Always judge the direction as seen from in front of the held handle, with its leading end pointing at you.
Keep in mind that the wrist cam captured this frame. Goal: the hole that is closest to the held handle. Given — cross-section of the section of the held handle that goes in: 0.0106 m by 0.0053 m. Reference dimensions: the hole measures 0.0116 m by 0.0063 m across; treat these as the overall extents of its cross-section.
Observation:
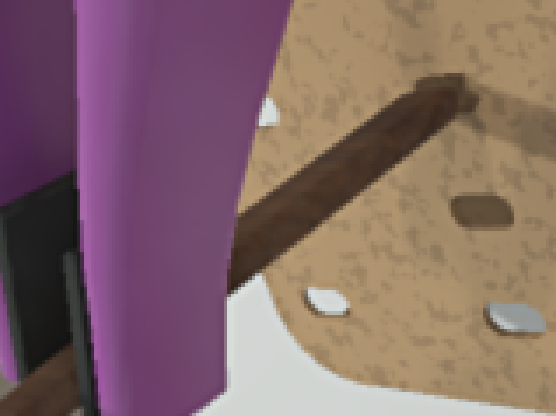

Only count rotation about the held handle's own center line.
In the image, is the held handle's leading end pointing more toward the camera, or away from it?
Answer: away
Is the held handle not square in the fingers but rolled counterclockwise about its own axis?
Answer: no
